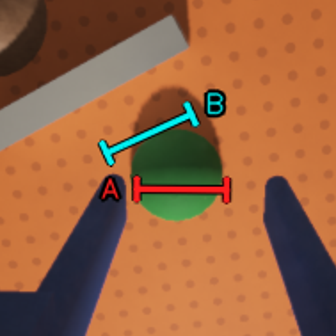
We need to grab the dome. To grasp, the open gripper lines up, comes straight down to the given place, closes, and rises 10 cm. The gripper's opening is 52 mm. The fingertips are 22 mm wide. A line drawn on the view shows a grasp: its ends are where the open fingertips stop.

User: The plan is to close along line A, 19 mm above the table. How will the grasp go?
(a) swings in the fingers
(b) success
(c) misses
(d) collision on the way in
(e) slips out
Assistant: e
